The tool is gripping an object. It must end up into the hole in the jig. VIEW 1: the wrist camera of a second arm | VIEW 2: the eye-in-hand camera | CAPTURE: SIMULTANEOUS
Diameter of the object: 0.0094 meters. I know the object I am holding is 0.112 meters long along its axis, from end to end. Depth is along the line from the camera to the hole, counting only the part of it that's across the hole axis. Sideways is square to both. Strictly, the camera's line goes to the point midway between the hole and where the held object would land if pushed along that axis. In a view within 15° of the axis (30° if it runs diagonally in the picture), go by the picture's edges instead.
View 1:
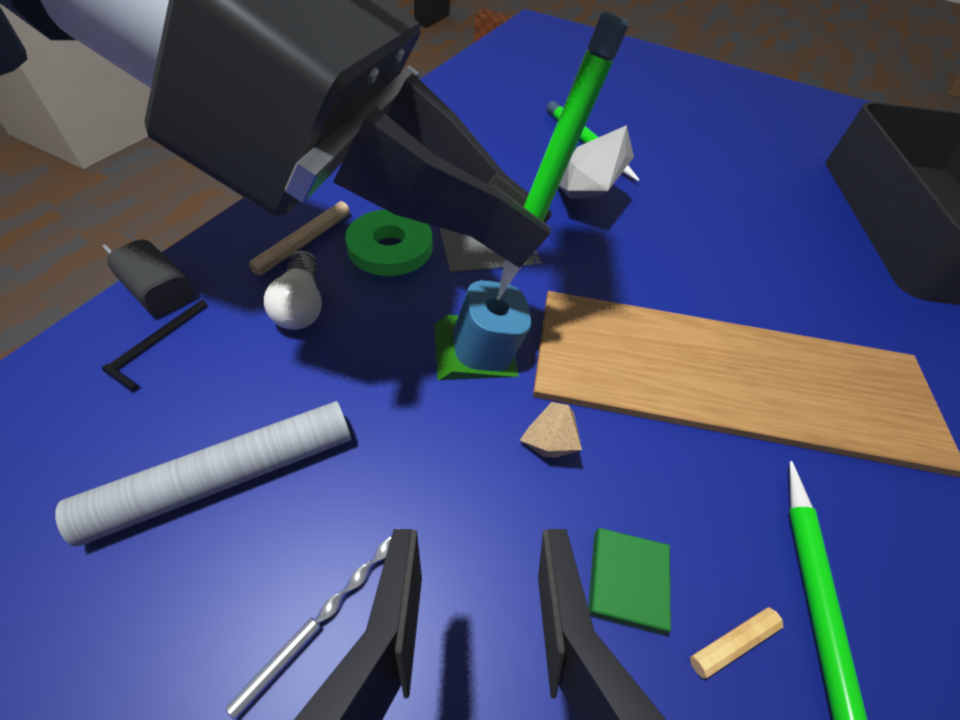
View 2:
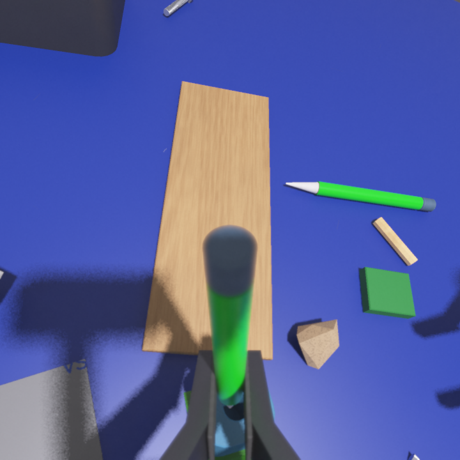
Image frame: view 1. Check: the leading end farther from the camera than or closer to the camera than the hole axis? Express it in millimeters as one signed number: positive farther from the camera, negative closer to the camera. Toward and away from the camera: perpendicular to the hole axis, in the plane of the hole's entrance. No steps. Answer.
2.8

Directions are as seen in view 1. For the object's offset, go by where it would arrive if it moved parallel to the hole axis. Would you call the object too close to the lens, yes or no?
No

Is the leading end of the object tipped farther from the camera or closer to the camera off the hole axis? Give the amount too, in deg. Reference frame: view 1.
Closer, 8°

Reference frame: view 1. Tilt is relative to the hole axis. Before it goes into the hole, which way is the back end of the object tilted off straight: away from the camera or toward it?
The back end is tilted 8° away from the camera.

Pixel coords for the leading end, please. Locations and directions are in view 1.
[498, 299]

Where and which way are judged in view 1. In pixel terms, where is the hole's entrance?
[498, 305]

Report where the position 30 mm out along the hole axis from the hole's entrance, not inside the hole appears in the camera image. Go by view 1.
[520, 255]

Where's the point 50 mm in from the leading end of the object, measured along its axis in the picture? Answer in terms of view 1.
[540, 198]

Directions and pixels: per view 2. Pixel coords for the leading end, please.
[229, 407]

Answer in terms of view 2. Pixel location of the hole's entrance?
[236, 405]

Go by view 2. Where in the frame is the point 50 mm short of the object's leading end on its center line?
[229, 366]

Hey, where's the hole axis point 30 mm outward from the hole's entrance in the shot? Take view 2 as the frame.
[249, 385]

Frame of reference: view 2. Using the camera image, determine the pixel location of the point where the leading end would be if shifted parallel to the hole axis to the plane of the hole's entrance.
[229, 407]

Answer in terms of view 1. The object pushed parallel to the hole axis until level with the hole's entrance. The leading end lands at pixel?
[497, 300]
